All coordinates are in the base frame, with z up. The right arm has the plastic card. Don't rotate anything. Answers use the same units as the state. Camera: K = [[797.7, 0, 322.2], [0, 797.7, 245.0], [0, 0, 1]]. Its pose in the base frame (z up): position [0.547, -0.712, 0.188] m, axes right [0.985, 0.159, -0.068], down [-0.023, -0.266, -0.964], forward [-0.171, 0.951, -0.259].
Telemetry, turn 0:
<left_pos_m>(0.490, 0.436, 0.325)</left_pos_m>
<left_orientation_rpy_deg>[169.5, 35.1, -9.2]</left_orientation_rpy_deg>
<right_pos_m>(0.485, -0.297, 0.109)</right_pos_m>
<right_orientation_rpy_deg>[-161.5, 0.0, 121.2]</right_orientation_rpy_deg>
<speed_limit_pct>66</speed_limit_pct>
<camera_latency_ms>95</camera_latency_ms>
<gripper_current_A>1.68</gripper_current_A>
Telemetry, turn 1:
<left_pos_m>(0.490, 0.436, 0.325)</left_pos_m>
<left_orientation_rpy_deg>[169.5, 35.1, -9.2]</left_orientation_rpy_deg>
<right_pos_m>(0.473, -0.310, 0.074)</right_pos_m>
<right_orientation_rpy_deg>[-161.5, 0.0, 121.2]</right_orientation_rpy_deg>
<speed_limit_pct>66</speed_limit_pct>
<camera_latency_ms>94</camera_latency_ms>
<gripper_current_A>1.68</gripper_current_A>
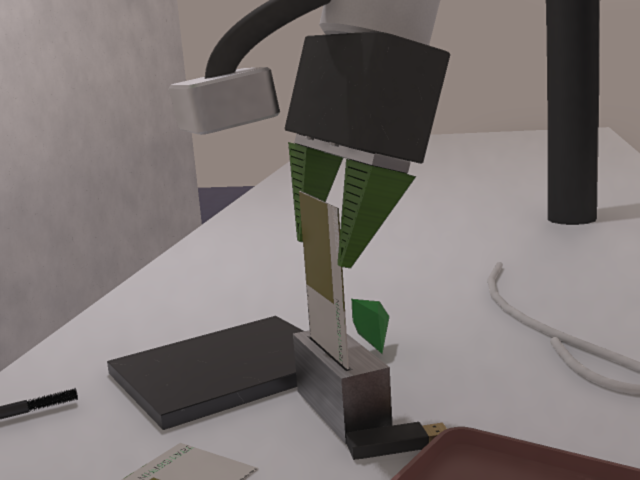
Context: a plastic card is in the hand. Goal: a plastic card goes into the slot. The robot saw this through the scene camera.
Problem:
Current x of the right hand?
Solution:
0.473 m
